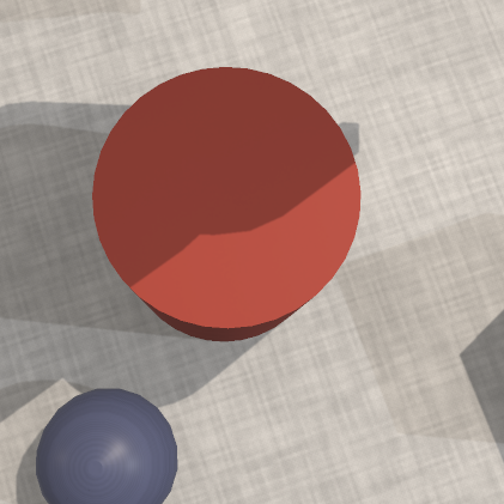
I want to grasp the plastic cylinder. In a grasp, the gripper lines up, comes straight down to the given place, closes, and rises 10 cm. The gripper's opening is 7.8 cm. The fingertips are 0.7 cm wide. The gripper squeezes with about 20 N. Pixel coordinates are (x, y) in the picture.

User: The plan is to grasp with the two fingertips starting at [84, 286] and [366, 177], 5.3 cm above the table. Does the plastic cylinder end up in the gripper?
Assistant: Yes
